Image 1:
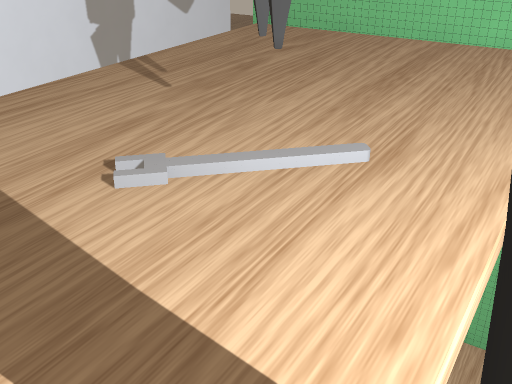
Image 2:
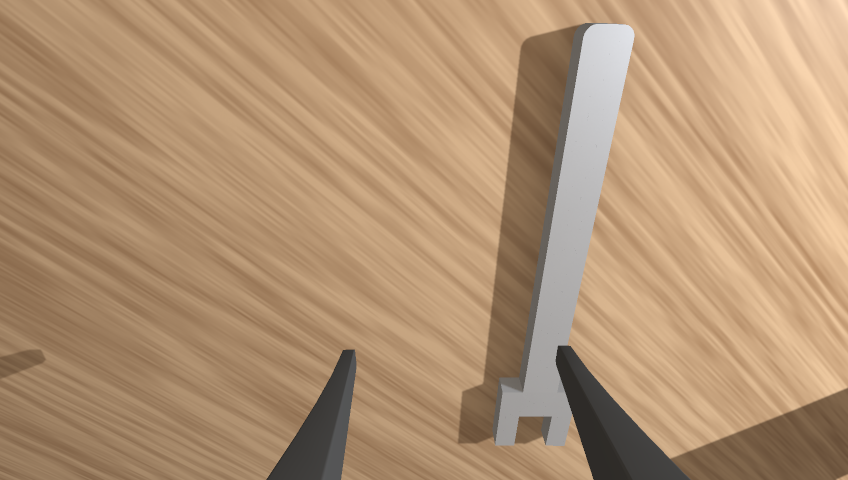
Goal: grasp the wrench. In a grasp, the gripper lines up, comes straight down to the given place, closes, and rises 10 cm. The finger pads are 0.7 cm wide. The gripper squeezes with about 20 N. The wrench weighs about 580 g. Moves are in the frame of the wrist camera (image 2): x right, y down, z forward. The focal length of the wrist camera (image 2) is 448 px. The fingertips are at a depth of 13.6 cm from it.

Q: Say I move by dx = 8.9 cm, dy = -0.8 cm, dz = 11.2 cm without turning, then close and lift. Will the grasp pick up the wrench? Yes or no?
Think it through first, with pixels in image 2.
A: Open fingertips: [547, 289] and [657, 287]
Their height above the table: 0.6 cm
Way in: a finger hits the wrench at [551, 292].
Answer: No

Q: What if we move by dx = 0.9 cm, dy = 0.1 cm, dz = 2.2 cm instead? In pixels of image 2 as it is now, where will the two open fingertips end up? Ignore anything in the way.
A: [389, 342] and [562, 338]

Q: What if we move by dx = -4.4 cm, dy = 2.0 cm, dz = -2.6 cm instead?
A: [159, 464] and [408, 459]

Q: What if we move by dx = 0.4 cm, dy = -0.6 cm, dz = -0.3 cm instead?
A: [368, 339] and [572, 335]

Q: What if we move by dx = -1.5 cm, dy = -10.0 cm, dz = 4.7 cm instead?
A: [336, 83] and [485, 81]

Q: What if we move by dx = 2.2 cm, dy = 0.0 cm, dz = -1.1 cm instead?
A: [428, 367] and [646, 363]

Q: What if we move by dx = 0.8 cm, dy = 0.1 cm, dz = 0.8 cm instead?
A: [384, 353] and [574, 349]

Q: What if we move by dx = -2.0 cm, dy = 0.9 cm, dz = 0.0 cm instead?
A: [290, 385] and [491, 381]

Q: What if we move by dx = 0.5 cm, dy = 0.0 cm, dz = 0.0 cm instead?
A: [372, 357] and [573, 353]
